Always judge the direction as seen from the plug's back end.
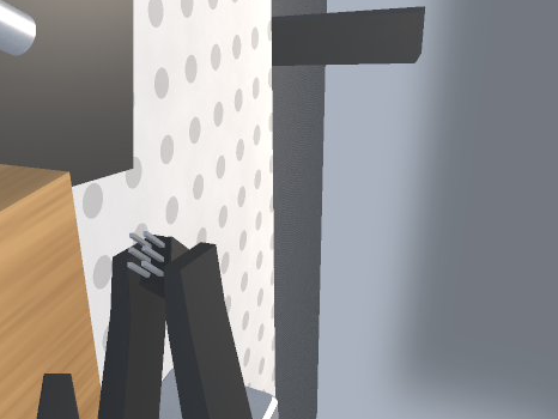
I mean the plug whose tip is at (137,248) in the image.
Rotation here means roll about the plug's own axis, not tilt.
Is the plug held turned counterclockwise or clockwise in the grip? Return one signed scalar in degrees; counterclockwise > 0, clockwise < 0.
-14
